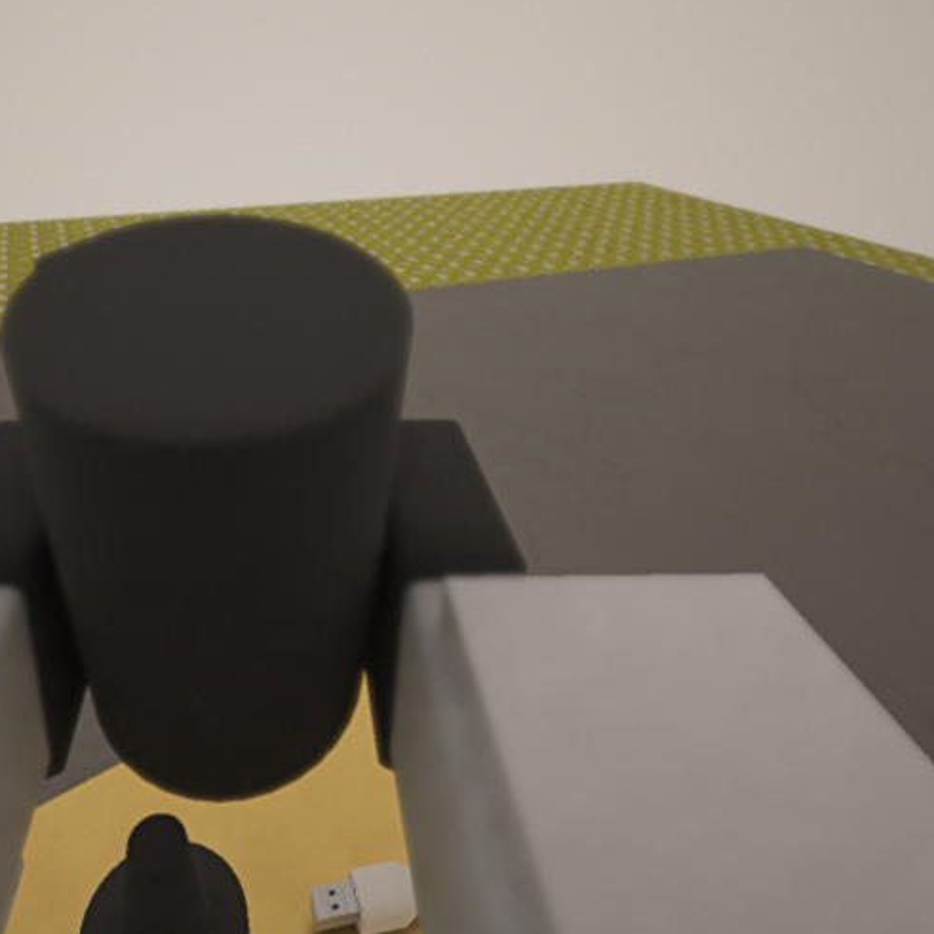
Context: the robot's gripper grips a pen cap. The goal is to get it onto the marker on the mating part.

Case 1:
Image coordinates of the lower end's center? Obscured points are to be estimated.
[229, 657]

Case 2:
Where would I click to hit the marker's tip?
[157, 842]

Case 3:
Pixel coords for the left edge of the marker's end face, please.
[126, 847]

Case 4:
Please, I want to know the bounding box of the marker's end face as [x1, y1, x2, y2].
[126, 812, 187, 874]

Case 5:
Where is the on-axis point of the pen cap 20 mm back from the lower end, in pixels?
[219, 460]

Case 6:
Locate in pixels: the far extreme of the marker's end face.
[156, 813]

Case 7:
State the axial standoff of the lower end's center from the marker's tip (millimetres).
16.8

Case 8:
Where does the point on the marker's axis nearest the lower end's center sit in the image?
[142, 686]

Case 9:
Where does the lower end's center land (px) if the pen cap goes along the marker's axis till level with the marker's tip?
[233, 810]

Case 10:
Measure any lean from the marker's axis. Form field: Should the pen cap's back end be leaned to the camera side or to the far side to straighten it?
The back end should be leaned 12° to the far side.

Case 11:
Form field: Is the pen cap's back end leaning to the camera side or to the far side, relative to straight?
The back end leans 12° to the camera side.

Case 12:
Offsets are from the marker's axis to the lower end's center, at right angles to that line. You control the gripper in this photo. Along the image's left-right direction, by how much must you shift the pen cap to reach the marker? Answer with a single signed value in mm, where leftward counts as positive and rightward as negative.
+6.2 mm

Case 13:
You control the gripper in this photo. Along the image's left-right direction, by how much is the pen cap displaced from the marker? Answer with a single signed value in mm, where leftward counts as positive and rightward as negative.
-6.2 mm

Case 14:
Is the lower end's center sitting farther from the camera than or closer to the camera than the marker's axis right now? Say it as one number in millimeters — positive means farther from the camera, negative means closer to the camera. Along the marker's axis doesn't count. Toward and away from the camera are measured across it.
1.5

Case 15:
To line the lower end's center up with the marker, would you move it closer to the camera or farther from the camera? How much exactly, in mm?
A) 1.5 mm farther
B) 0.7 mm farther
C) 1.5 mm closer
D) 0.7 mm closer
C

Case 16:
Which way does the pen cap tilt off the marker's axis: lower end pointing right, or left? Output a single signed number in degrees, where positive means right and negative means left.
2
